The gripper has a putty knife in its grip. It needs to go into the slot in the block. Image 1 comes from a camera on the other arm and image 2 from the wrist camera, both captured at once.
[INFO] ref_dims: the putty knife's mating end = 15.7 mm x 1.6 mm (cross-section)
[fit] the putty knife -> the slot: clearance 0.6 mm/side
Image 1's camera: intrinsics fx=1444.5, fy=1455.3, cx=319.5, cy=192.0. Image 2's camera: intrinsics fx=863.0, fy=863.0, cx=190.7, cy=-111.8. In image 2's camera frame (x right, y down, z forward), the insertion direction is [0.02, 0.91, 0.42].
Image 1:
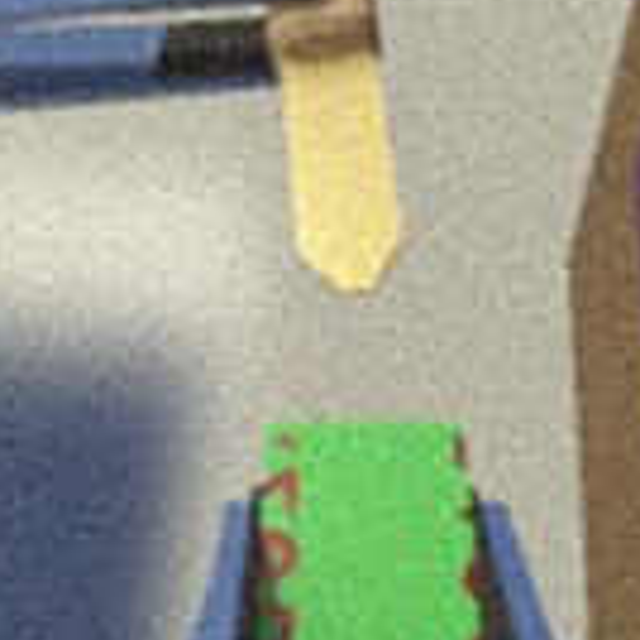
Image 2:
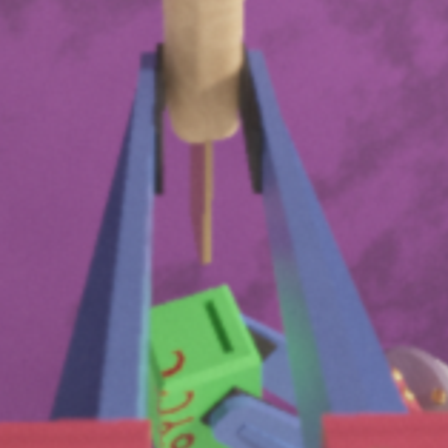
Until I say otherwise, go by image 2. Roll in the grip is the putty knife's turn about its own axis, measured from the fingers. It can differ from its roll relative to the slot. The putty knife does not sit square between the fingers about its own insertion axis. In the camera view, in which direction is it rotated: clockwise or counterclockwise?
Counterclockwise
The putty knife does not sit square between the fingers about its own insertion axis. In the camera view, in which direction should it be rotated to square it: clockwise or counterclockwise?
Clockwise
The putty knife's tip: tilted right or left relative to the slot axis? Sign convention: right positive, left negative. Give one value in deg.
-1
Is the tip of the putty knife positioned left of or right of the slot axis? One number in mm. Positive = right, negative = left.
-4.5
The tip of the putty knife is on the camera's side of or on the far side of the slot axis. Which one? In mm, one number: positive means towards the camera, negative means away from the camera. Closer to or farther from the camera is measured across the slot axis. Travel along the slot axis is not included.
1.8
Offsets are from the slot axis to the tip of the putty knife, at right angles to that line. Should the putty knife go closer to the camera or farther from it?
Farther
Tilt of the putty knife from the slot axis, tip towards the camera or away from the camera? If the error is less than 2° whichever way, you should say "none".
away
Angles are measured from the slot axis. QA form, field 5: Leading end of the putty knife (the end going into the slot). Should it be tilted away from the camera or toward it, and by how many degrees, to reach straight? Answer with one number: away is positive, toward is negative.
-5°
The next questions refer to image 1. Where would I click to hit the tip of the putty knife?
[356, 291]
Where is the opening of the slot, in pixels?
[362, 441]
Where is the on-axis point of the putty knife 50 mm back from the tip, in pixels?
[326, 47]
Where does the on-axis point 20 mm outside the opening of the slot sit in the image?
[359, 314]
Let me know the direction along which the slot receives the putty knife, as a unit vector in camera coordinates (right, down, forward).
[0.00, 0.78, -0.62]
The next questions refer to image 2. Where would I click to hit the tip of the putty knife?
[199, 257]
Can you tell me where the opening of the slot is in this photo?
[217, 325]
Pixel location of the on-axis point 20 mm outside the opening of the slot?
[217, 271]
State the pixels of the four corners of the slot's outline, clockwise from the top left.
[202, 301], [212, 298], [234, 351], [224, 354]
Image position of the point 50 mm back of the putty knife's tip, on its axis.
[200, 110]
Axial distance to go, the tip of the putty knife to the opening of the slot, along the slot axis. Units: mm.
27.3 mm
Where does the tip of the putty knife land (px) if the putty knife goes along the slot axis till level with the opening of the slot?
[201, 331]
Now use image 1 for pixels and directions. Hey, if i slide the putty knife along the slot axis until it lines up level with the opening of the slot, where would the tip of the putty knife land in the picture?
[359, 458]
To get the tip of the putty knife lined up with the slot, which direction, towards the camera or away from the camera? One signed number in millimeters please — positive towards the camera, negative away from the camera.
4.8
